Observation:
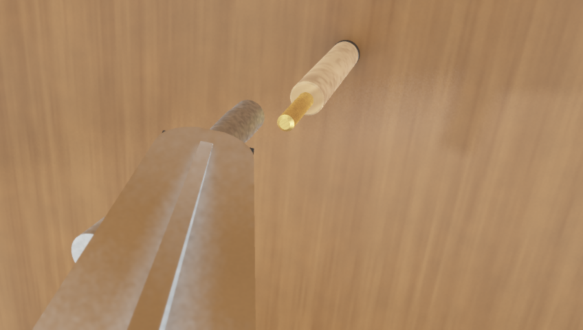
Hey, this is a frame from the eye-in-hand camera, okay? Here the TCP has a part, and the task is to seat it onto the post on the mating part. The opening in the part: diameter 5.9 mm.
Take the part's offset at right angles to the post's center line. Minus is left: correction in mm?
11 mm

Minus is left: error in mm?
-11 mm

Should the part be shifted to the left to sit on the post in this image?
No

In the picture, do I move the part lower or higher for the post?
Move it lower in the picture.

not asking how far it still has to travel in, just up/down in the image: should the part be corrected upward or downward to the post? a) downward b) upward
a

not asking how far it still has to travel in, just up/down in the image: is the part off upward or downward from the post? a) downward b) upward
b
